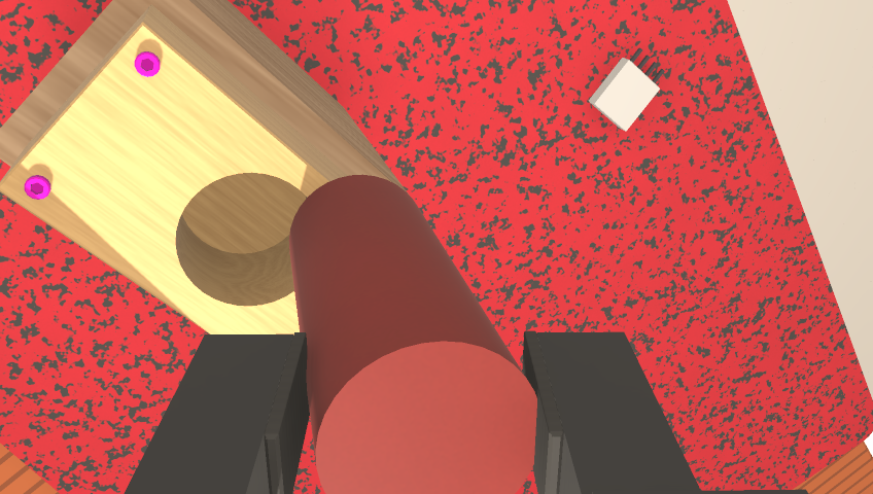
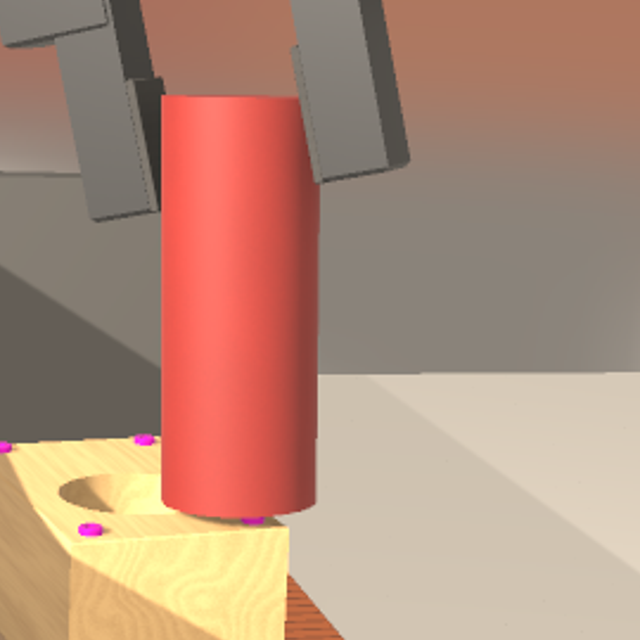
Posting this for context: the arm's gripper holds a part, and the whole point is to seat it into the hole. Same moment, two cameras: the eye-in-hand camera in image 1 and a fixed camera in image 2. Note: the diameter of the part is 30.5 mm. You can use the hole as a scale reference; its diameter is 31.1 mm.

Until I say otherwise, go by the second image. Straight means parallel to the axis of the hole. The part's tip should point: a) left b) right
a
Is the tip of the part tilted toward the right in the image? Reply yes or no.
yes
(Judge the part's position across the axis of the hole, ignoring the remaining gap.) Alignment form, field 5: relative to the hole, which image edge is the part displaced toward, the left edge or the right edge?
Right edge
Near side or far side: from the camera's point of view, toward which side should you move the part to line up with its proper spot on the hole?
Far side
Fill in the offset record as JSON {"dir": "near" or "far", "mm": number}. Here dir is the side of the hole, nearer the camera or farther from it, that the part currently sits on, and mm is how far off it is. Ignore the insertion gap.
{"dir": "near", "mm": 10.6}
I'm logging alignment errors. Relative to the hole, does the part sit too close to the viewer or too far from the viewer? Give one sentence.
It sits too close to the viewer.
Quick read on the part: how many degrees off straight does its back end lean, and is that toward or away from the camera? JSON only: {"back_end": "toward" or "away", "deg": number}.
{"back_end": "away", "deg": 3}
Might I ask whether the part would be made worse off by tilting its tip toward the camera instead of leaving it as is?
Yes
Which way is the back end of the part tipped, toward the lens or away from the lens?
Away from the lens
